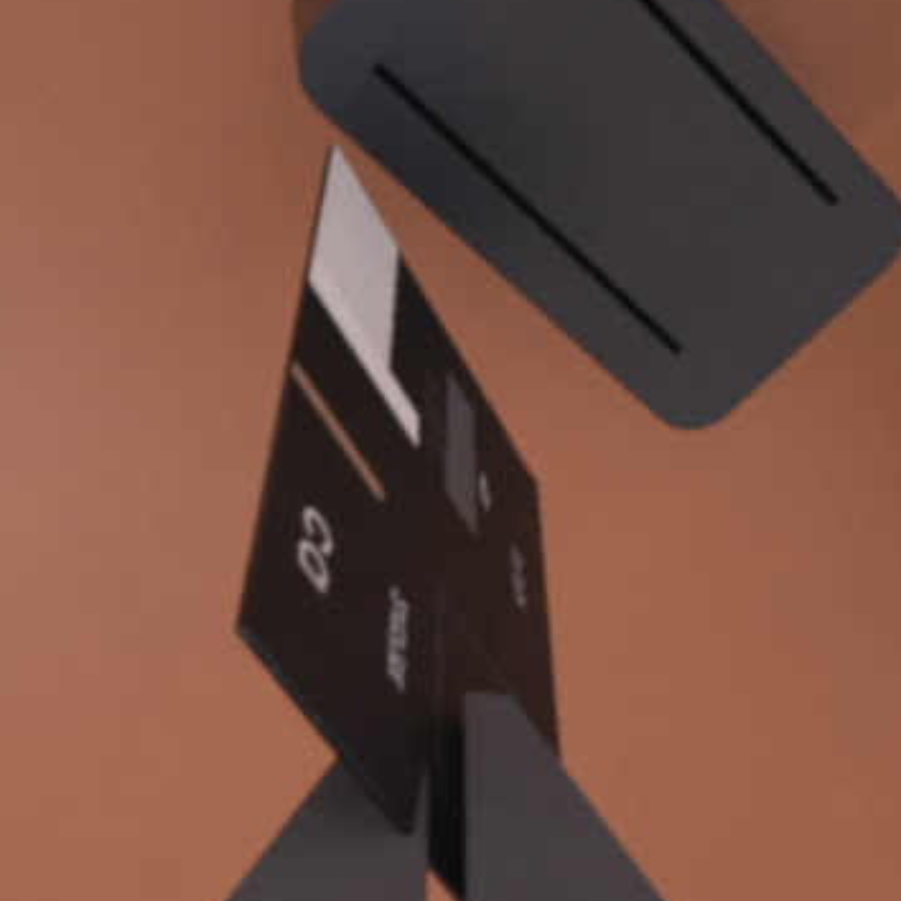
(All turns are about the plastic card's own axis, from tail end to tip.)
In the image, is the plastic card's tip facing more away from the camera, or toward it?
away
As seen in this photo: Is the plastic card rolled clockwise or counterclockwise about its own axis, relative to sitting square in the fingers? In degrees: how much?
counterclockwise, 28°
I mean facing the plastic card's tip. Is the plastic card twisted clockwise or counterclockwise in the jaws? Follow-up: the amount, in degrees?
clockwise, 28°
